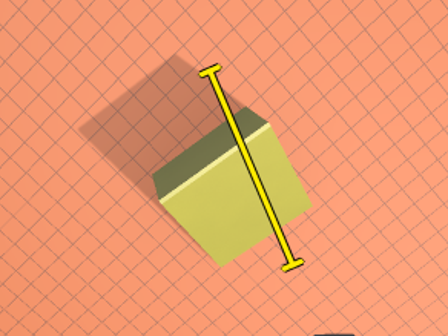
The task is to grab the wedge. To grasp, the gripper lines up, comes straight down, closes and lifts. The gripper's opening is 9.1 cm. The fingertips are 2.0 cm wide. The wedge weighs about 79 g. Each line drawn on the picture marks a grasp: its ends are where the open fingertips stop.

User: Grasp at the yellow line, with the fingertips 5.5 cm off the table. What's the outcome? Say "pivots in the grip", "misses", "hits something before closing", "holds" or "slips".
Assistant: misses
